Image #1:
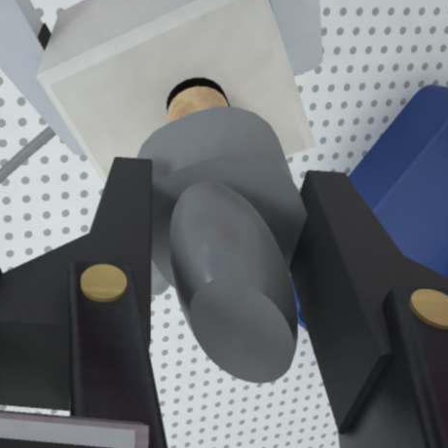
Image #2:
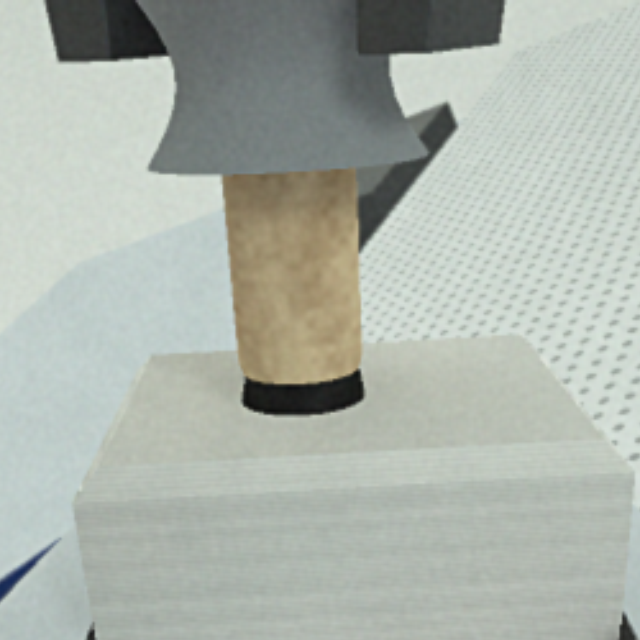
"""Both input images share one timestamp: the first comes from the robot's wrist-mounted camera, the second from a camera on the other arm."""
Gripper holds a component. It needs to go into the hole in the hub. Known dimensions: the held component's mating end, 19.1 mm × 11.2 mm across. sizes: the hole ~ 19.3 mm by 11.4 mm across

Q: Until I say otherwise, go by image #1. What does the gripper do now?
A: It's lined up and straight, so guide it straight in.

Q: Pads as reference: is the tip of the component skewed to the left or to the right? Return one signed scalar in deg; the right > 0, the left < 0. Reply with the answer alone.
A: -1

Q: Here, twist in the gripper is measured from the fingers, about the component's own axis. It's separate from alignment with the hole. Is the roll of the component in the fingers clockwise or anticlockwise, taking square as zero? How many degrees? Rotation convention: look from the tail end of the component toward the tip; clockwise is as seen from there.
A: anticlockwise, 29°
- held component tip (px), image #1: [205, 127]
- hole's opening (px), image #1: [203, 120]
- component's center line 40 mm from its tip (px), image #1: [234, 286]
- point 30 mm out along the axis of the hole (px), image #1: [222, 222]
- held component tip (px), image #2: [300, 356]
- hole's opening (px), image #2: [303, 385]
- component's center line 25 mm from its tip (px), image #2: [281, 54]
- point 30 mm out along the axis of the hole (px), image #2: [280, 23]
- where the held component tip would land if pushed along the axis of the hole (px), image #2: [302, 385]
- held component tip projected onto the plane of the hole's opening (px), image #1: [203, 120]
